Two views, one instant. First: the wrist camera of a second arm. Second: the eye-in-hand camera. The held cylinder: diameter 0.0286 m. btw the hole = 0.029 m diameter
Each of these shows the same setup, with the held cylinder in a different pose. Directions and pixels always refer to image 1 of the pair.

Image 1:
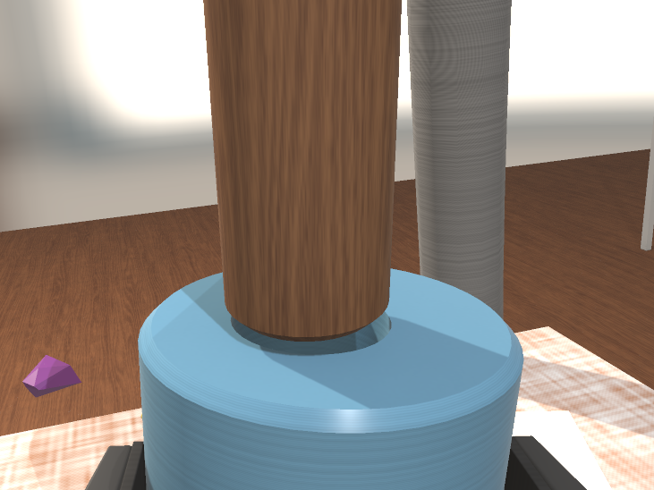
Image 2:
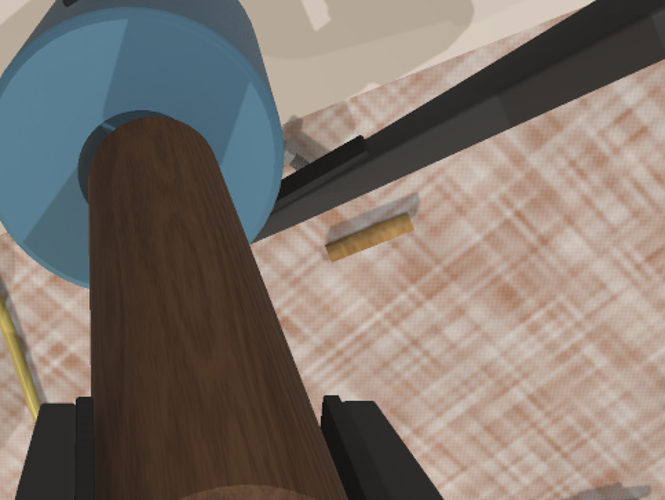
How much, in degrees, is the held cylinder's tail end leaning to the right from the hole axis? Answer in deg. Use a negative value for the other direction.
-2

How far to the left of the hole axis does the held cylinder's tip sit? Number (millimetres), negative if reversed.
1

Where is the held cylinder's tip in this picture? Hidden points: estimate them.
(307, 305)

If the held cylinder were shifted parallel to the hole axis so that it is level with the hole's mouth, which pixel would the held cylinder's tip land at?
(306, 324)

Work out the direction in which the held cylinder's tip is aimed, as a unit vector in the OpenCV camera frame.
[0.01, 0.91, 0.41]

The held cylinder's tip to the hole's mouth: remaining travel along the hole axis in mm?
3 mm

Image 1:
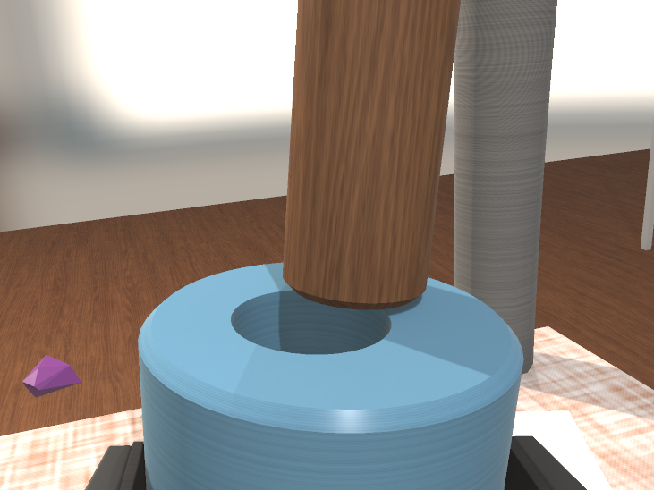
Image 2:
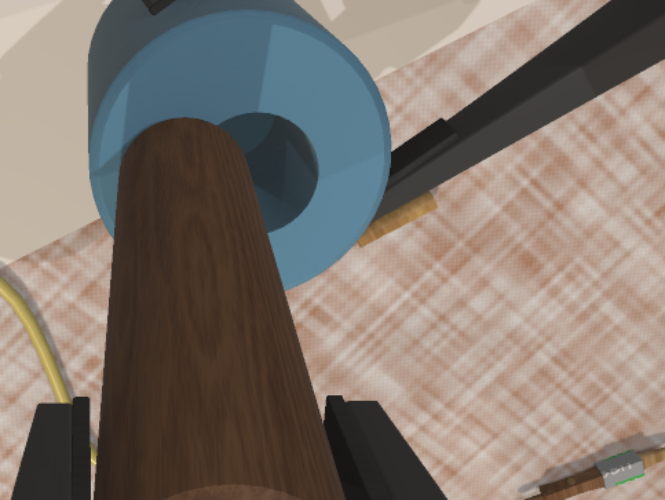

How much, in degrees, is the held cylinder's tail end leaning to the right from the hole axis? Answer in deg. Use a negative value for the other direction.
2

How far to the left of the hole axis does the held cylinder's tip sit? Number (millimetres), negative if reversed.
-8

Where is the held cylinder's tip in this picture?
(353, 288)

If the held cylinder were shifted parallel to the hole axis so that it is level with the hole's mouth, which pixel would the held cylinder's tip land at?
(352, 292)

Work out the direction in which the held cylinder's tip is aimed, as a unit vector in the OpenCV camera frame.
[-0.07, 0.96, 0.28]

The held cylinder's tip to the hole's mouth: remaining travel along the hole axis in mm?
1 mm

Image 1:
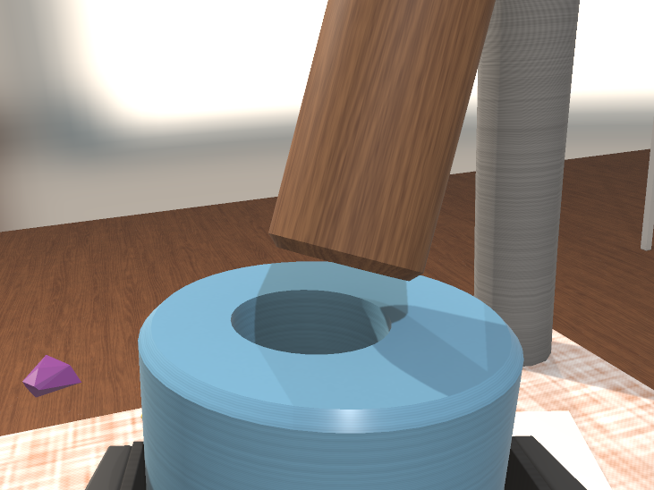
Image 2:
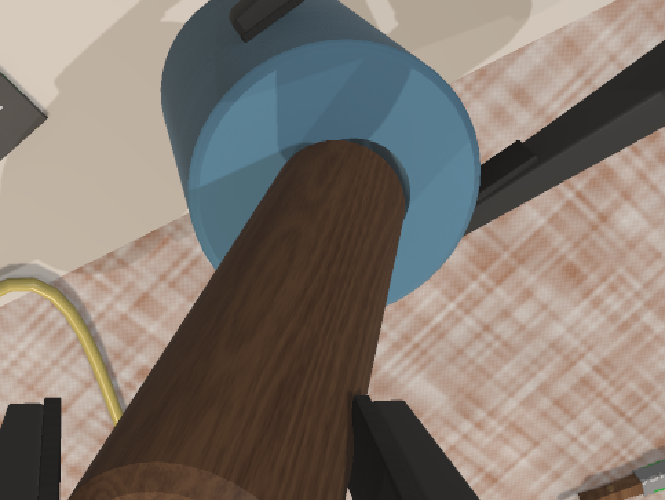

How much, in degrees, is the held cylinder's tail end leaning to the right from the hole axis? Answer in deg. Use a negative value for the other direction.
12

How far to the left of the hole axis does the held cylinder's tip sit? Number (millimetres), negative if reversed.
-5

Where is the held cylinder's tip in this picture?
(342, 263)

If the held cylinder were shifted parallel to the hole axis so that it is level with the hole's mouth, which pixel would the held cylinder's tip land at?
(340, 314)

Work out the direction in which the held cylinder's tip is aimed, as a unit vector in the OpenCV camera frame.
[-0.25, 0.97, 0.04]

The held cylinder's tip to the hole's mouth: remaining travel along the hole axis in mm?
10 mm

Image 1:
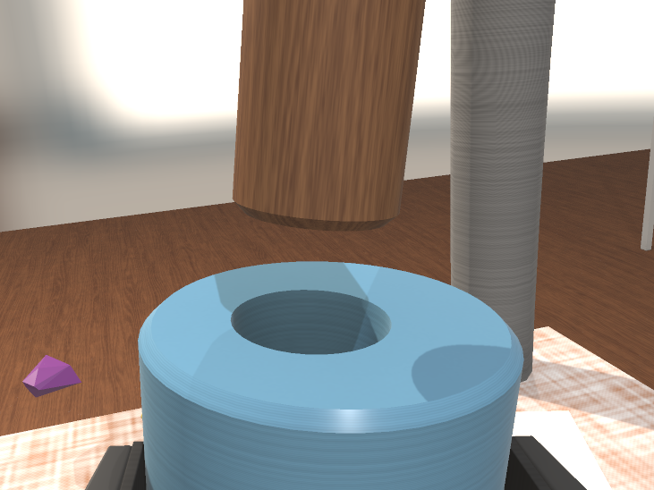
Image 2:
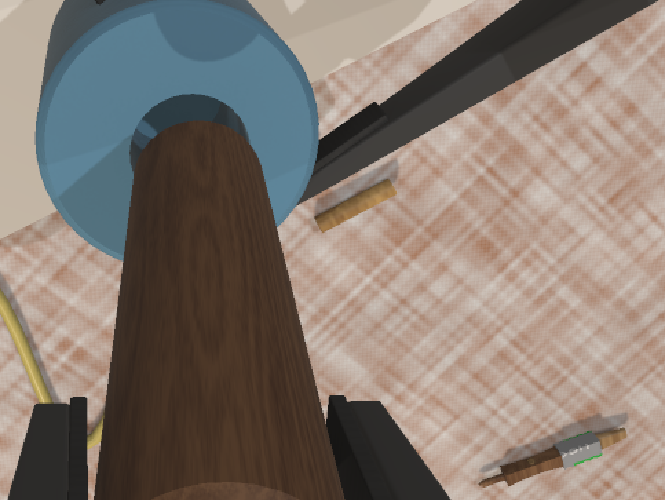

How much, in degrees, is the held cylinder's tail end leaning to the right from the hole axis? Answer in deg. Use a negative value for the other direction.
3

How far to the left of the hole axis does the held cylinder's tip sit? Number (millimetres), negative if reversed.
0

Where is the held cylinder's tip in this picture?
(315, 215)

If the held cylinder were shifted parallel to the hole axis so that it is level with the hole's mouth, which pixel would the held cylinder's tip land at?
(311, 318)

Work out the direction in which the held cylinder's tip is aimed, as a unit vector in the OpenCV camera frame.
[-0.09, 0.96, 0.26]

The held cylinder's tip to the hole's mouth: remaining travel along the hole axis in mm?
19 mm
